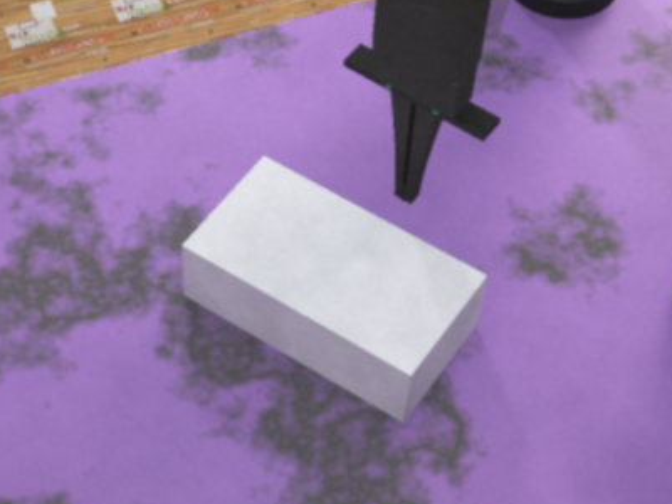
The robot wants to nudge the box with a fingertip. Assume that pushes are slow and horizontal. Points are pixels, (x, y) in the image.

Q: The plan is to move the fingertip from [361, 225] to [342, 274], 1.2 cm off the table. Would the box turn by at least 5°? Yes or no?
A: No
